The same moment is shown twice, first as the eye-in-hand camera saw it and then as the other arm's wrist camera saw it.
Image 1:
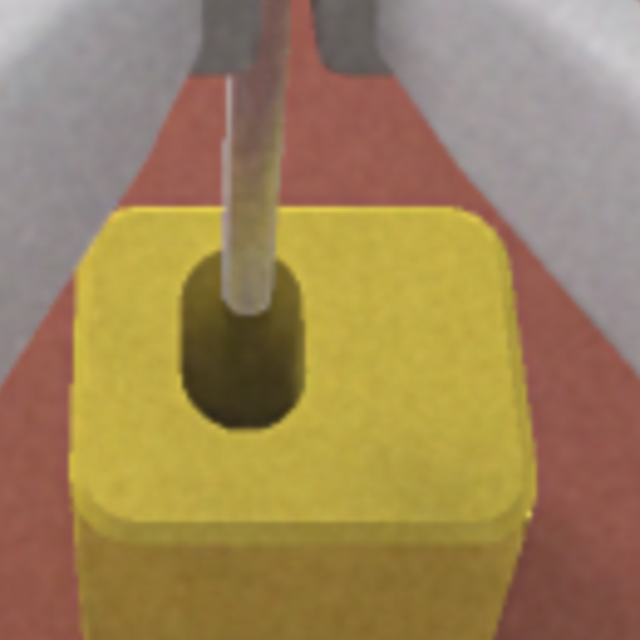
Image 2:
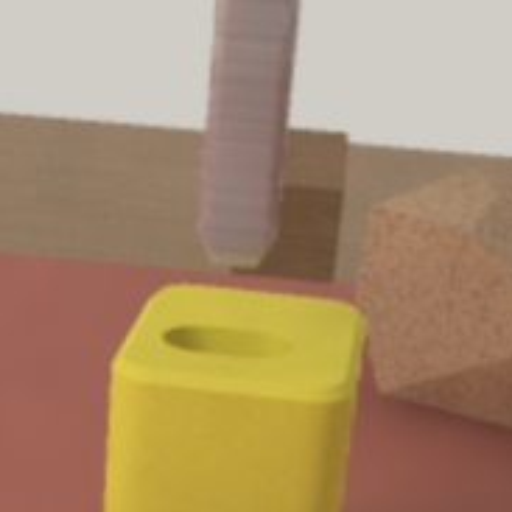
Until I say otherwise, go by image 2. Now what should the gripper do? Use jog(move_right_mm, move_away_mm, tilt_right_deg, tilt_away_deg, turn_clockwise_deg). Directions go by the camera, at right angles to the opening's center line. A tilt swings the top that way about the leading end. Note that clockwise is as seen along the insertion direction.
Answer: jog(0.0, 0.0, 0, 0, 0)
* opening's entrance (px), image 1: (242, 336)
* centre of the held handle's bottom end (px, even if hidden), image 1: (245, 280)
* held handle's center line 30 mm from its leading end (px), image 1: (255, 98)
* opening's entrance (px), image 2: (227, 341)
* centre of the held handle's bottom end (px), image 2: (234, 263)
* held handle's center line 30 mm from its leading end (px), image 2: (255, 24)
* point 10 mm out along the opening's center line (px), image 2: (233, 269)
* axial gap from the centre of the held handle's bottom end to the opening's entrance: 10.8 mm
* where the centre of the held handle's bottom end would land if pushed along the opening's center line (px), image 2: (227, 341)
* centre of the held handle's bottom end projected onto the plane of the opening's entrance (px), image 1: (242, 336)
